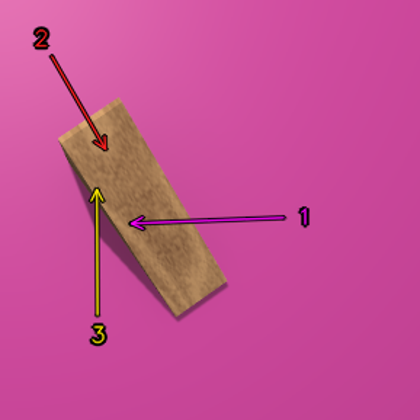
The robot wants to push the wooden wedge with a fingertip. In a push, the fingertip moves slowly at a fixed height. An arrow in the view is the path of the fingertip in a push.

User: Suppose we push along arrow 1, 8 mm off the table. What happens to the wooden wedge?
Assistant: It slides, and turns clockwise by about 25° (seen from above).
